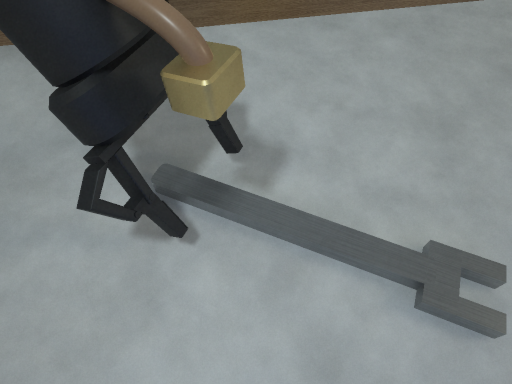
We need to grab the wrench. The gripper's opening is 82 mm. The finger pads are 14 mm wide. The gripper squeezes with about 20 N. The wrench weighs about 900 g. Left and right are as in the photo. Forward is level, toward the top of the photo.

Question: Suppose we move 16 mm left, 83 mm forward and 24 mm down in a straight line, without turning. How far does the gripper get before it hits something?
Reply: About 42 mm
